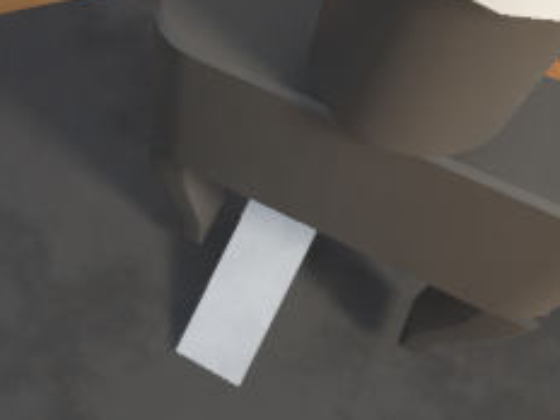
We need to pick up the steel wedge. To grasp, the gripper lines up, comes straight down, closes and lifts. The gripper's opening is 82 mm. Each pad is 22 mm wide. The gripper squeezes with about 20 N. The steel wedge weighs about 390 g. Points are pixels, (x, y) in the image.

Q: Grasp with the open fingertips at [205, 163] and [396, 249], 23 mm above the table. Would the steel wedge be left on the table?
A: No.
